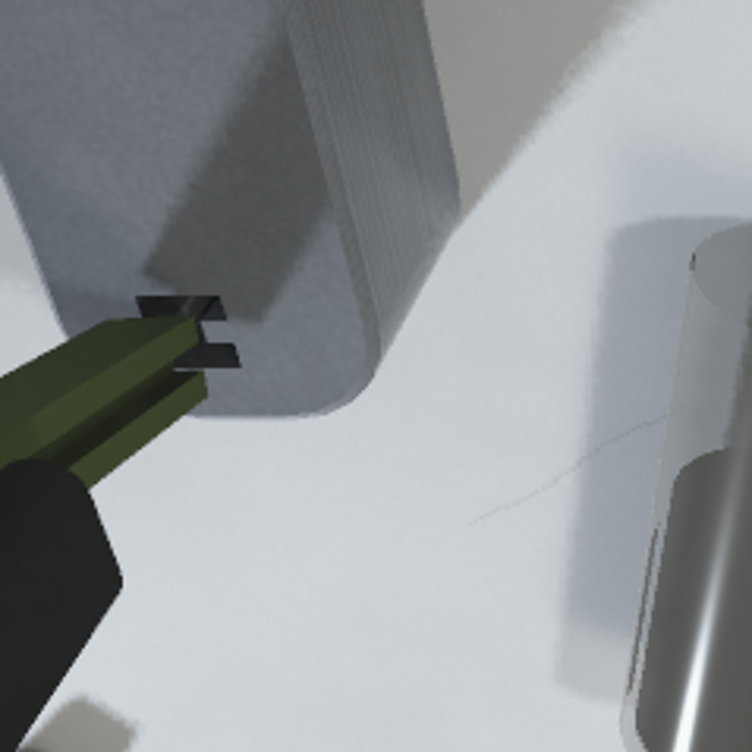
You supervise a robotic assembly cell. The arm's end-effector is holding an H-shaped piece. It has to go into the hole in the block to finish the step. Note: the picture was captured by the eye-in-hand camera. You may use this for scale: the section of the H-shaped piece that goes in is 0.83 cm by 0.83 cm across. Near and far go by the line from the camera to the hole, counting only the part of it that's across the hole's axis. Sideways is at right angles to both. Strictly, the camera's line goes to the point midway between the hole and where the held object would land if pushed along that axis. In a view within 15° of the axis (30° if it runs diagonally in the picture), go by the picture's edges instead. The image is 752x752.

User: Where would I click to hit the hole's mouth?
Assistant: (189, 332)
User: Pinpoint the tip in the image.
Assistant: (158, 358)
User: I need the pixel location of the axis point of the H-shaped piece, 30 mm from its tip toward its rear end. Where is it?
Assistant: (40, 435)
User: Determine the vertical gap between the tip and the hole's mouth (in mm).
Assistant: 4 mm
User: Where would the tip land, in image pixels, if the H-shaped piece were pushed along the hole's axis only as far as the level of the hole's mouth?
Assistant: (172, 339)
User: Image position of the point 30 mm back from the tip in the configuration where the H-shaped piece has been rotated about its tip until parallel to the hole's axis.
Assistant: (21, 539)
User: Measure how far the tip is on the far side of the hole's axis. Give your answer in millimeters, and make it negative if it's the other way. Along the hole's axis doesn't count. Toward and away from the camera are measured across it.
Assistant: 2
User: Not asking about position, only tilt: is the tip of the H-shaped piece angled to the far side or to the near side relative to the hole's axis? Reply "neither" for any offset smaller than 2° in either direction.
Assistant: far side
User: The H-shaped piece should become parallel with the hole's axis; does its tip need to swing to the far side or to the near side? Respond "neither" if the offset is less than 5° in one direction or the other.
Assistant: near side
